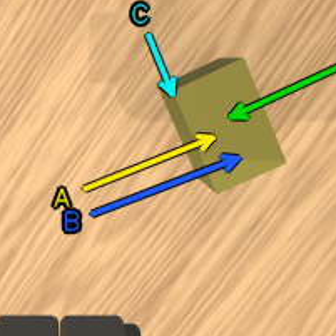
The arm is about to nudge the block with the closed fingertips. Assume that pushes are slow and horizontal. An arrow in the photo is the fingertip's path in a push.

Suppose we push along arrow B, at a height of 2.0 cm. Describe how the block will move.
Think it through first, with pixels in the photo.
The push goes from (92, 213) to (237, 158).
In the photo, it goes mostly right.
The center of mass is at (218, 122).
The push's line passes below the center of mass.
Pushing right, below the center of mass, turns it counterclockwise.
Answer: It slides, and turns counterclockwise by about 50° (seen from above).
